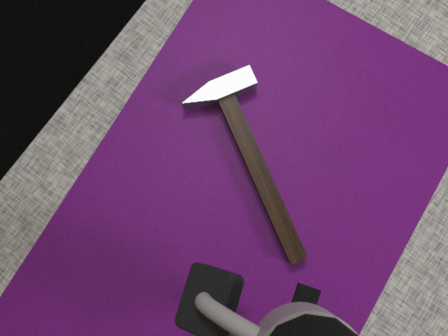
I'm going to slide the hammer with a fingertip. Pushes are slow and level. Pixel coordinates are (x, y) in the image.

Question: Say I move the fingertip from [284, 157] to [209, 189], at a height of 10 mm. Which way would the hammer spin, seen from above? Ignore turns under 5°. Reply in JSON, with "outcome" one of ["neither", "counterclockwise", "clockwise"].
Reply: {"outcome": "clockwise"}
